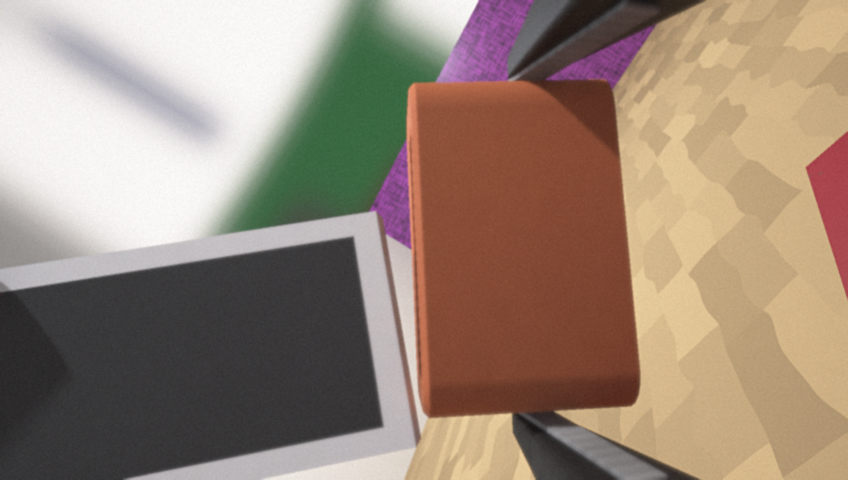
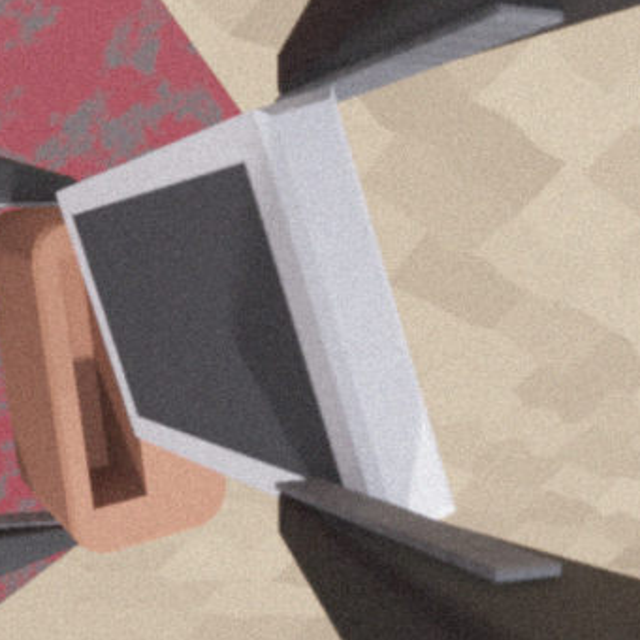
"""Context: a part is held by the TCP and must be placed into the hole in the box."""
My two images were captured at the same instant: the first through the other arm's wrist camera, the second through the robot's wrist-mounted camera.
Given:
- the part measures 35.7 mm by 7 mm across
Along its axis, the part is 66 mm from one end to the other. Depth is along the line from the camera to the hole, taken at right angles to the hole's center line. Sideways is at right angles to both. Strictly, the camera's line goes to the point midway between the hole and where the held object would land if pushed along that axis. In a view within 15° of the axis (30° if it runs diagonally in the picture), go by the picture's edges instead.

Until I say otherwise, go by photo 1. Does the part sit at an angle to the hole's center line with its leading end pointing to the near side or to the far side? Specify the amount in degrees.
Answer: Far side, 3°
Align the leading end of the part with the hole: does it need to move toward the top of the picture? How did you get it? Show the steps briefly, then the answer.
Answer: Leading end at (400, 324), hole at (415, 253)
Gap along the axis ≈ 2.7 mm
Pushed straight in, it lands at (417, 323)
Its miss has a component of 69.4 px toward the bottom of the picture
Scale that way ≈ 6.45 px/mm
Offset = 69.4 / 6.45 = 10.8 mm
Answer: Yes
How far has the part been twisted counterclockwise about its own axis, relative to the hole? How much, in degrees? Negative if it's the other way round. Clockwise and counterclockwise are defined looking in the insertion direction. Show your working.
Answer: Across its leading end, its midline runs from (383, 222) to (420, 436)
Matched to the hole, that would run from (383, 219) to (419, 434)
So it's rolled about 9° counterclockwise
Answer: +9
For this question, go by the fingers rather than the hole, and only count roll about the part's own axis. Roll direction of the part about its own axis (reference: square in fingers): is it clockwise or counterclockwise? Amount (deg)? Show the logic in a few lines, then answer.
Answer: Across its leading end, its midline runs from (383, 222) to (420, 436)
Square in the fingers, that would run from (383, 217) to (417, 428)
So it's rolled about 19° counterclockwise
Answer: Counterclockwise, 19°
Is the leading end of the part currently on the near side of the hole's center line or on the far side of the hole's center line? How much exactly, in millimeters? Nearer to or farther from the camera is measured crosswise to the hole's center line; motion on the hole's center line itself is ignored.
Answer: Far side, 2.2 mm
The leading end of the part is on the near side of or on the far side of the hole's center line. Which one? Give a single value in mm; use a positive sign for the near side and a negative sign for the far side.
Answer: -2.2
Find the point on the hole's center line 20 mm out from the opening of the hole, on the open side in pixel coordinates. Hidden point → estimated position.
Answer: (284, 259)
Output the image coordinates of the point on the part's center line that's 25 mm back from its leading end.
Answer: (237, 353)
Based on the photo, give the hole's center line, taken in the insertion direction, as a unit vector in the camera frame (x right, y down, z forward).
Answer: [1.00, -0.04, 0.06]
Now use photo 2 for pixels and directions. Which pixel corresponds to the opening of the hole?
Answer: (104, 381)
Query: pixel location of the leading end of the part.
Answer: (117, 308)
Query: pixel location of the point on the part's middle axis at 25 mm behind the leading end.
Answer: (180, 310)
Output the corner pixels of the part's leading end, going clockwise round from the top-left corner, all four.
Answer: (63, 198), (96, 187), (169, 413), (138, 426)
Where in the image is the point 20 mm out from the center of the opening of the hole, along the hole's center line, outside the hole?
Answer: (157, 412)
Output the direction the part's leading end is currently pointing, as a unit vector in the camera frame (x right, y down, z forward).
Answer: [-0.31, -0.01, 0.95]
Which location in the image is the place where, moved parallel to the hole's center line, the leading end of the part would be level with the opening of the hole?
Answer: (111, 305)
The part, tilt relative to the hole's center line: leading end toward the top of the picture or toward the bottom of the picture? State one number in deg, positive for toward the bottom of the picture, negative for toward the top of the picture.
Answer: +5
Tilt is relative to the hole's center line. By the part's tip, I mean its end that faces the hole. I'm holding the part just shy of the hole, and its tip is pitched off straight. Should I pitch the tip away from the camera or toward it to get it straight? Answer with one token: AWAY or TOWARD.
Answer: TOWARD
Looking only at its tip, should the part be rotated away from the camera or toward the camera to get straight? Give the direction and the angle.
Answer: Toward the camera, 6°
